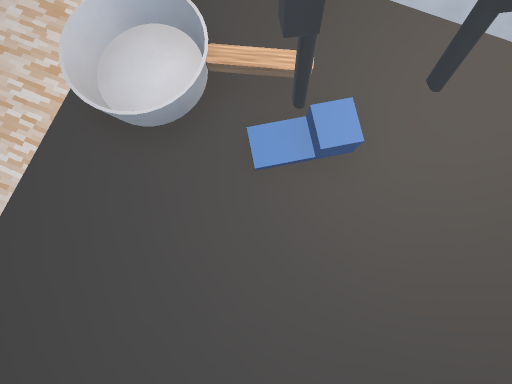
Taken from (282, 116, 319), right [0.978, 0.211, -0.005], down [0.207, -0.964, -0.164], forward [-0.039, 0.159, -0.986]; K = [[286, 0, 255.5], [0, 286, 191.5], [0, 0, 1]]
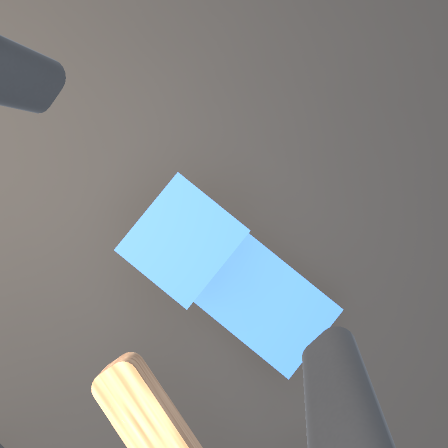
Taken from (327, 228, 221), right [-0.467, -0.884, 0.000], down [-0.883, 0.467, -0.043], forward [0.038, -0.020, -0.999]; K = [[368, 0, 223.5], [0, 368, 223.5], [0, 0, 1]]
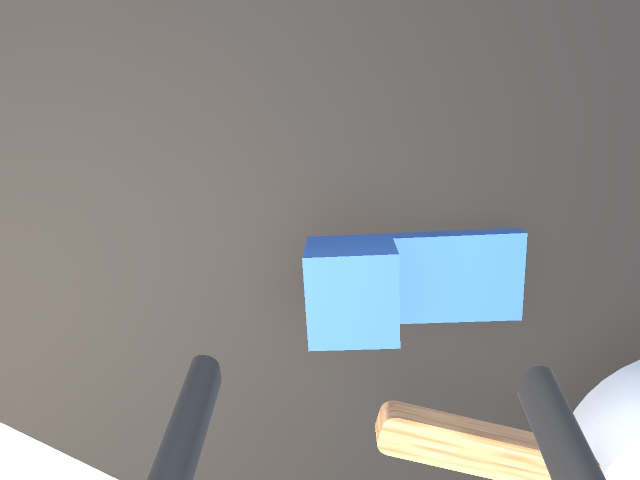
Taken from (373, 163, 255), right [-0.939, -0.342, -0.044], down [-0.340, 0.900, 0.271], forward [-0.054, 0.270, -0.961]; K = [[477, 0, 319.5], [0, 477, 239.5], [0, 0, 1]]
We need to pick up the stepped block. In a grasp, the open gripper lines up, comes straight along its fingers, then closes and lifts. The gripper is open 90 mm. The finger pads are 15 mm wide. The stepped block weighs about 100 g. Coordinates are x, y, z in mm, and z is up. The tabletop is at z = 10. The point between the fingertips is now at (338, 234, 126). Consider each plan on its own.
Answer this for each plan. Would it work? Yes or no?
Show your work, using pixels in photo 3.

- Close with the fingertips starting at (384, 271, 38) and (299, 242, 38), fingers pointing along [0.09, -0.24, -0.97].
Open fingertips: (244, 309) and (425, 315)
Their height above the table: 28 mm
Way in: clear.
The fingers overlap it by 12 mm from their tips.
Width at the pads: 44 mm
Once gripped, the pads press on it head-on.
Weight: about 100 g
Center of mass: (383, 285)
The pads can hold that.
Answer: Yes

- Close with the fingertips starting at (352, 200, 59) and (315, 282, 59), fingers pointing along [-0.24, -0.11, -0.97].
Open fingertips: (356, 209) and (367, 396)
Their height above the table: 49 mm
Way in: clear.
Between the pads: nothing. They close 10 mm short of it.
Answer: No
